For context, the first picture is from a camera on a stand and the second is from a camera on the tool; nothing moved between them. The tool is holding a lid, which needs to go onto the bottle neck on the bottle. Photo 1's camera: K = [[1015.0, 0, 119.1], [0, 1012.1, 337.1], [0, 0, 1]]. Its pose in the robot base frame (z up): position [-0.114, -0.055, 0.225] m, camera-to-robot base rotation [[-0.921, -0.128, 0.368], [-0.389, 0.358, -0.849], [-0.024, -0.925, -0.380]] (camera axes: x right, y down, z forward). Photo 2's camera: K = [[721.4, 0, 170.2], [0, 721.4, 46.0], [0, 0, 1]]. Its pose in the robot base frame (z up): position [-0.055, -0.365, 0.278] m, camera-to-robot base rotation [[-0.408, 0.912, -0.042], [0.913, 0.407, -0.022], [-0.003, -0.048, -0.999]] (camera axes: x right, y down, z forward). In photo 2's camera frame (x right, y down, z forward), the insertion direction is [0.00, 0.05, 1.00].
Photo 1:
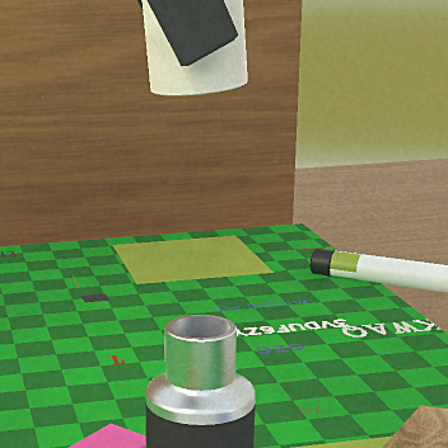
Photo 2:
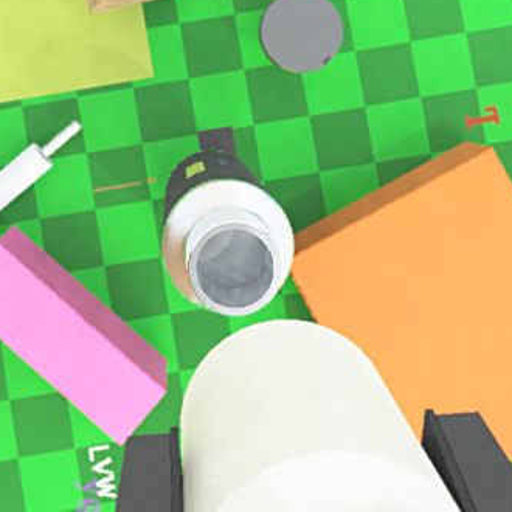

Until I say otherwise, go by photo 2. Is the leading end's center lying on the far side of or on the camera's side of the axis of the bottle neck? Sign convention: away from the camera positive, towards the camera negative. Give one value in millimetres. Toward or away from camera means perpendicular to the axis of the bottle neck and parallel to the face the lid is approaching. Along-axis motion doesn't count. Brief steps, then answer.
Photo 2: leading end at (285, 421), bottle neck at (235, 268)
Photo 1: leading end at (199, 86), bottle neck at (200, 326)
Let g be the gap along the axis, d the offset away from photo 2's camera, and s the offset to the right in photo 2
s ≈ -0.1 mm
In photo 2 it looks 20.2 mm out along the axis: 0.26 g + 0.97 d = 20.2
In photo 1 it looks 68.2 mm out along the axis: 0.93 g - 0.15 d - 0.34 s = 68.2
Solving: g = 73.5 mm, d = 1.1 mm
=> 1.1

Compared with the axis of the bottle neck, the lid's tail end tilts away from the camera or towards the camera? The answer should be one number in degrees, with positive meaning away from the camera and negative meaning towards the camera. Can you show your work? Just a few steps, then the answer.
If it were straight, the lid would be seen about 26° from end-on
It's seen about 31° from end-on
Its tail end leans 31 - 26 = 5° away from the camera, so its leading end points towards the camera
=> 5
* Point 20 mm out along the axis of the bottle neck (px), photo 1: (201, 265)
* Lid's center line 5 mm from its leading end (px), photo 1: (197, 68)
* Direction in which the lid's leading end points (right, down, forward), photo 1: [0.11, 0.92, 0.39]
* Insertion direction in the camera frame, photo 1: [0.02, 0.92, 0.38]
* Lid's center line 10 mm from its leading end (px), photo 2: (299, 469)
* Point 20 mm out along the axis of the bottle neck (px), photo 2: (243, 293)
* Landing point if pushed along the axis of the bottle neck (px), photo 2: (236, 272)
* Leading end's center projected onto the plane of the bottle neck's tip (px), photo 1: (197, 327)
